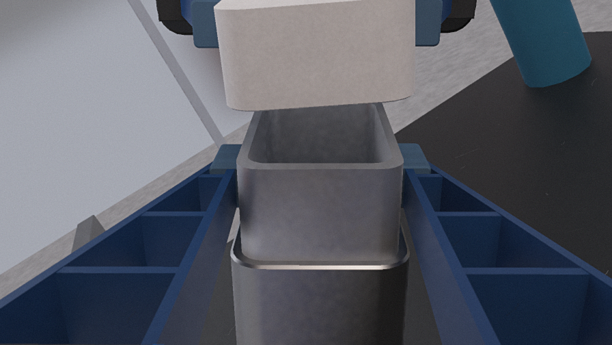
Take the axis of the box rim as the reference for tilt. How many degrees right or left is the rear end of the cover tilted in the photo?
4° left.
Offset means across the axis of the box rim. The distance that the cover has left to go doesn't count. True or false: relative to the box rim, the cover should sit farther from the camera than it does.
False
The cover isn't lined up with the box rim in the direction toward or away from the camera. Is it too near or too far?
Too far
